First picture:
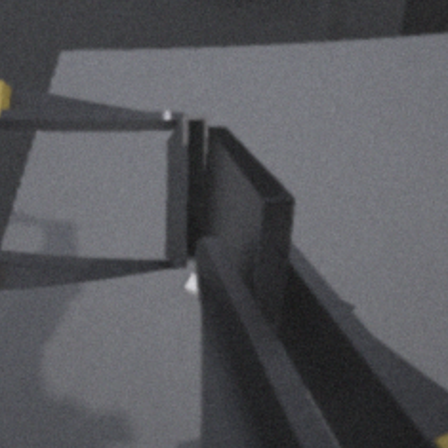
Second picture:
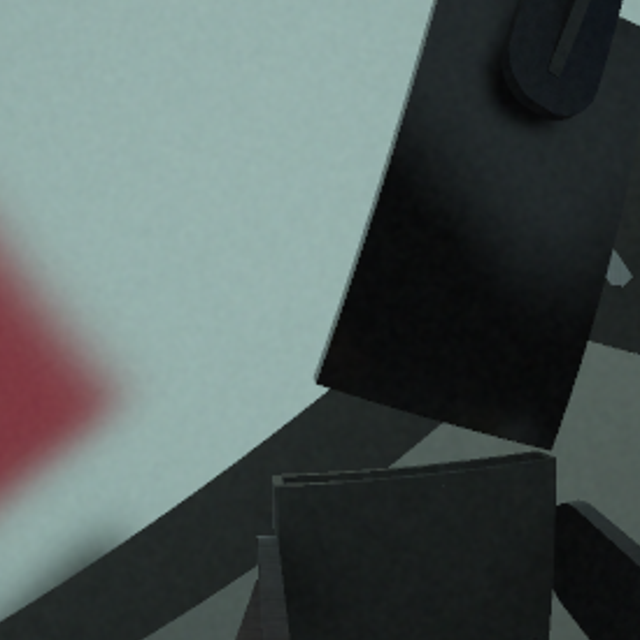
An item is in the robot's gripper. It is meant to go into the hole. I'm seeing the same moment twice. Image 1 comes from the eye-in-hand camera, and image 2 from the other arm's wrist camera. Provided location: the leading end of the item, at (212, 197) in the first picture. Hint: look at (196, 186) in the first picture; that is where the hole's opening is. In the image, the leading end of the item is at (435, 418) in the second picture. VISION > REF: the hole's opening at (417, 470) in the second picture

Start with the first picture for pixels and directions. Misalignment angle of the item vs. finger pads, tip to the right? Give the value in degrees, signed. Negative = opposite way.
7
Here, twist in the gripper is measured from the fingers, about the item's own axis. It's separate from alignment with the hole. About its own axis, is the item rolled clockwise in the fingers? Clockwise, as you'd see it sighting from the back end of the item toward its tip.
yes
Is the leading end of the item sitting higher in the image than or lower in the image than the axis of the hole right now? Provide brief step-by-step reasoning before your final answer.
Tip at (212, 197), hole at (196, 186)
Gap along the axis ≈ 9.9 mm
Pushed straight in, it lands at (207, 199)
Its miss has a component of 13.7 px toward the bottom of the picture
Scale that way ≈ 2.56 px/mm
Offset = 13.7 / 2.56 = 5.4 mm
Answer: lower
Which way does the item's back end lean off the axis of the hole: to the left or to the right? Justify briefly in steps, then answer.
Tip at (212, 197)
50 mm back along its center line: (231, 244)
If it were straight, that would be at (248, 181)
The difference has a component of 17.1 px to the left
At about 3.51 px/mm, that's 17.1 / 3.51 = 4.9 mm
Its back end leans asin(4.9 / 50) = 6° that way, so its tip points to the right
Answer: left
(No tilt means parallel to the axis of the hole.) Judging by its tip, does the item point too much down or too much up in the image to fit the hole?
up
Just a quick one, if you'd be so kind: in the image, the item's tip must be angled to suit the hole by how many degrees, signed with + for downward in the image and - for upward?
+20°
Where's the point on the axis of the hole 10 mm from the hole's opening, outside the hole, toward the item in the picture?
(201, 183)
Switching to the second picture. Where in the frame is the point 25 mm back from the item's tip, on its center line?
(474, 304)
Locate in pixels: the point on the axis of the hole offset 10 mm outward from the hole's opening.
(416, 422)
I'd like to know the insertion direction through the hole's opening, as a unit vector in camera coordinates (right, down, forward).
[0.03, 0.98, -0.22]
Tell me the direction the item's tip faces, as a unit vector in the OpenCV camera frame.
[-0.33, 0.94, -0.13]
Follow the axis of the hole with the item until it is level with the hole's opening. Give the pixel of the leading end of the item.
(436, 464)
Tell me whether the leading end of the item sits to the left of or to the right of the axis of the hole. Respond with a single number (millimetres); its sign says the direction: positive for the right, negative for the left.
3.9
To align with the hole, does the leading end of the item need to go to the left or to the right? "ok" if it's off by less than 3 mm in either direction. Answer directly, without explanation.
left
